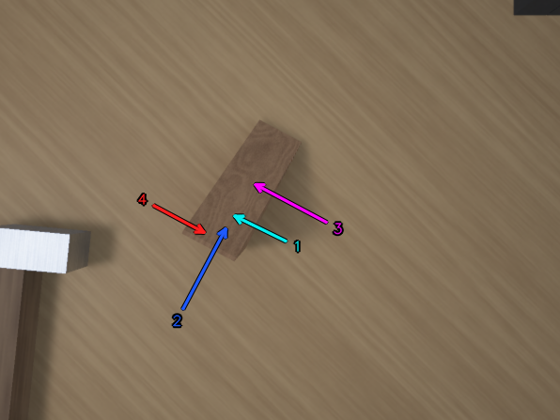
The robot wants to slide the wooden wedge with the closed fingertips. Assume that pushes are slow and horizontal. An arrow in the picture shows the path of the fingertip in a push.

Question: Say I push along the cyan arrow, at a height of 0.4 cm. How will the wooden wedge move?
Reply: It slides, and turns clockwise by about 30° (seen from above).
